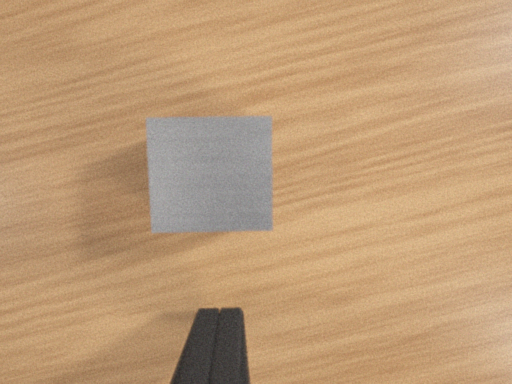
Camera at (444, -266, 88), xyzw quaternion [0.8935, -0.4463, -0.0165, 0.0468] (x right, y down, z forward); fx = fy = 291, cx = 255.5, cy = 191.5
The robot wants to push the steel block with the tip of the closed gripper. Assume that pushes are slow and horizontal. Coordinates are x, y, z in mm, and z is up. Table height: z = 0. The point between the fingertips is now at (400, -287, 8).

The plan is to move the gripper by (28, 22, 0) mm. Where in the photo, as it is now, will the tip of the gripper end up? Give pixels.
(217, 209)

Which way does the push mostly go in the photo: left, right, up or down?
up

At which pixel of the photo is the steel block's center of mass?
(216, 173)

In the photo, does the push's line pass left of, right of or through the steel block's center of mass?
Through it

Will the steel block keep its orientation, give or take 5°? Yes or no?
Yes

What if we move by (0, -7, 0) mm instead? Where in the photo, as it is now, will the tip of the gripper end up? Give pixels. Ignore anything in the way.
(240, 342)
